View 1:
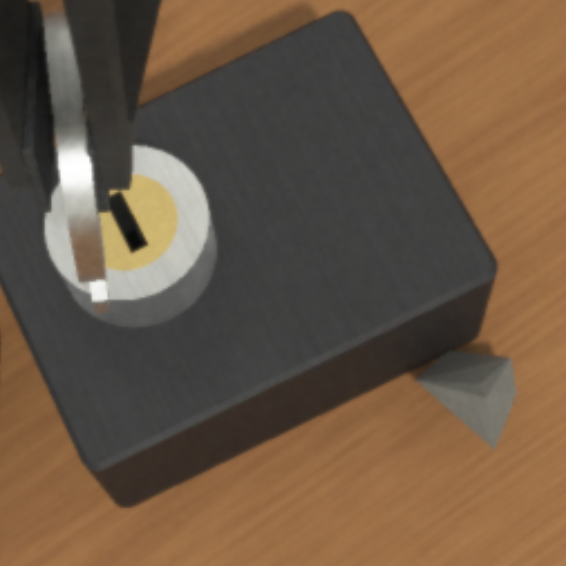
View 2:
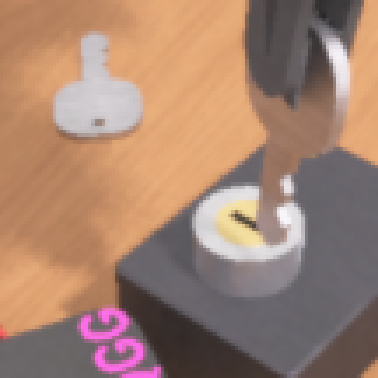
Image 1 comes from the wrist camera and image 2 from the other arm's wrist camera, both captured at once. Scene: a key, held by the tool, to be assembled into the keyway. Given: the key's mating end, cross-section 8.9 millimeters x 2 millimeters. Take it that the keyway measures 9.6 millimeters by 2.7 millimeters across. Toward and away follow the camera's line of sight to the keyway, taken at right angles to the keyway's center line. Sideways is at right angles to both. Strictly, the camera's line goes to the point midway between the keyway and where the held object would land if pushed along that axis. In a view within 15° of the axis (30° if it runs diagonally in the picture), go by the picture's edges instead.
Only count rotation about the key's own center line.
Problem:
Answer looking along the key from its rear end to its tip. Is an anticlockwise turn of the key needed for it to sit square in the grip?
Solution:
No

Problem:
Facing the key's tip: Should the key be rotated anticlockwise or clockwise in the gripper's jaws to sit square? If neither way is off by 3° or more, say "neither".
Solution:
Anticlockwise

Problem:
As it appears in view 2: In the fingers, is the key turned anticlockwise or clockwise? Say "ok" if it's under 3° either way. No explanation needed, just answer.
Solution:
Anticlockwise

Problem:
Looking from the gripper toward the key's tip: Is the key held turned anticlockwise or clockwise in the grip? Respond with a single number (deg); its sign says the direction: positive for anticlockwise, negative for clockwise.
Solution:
8
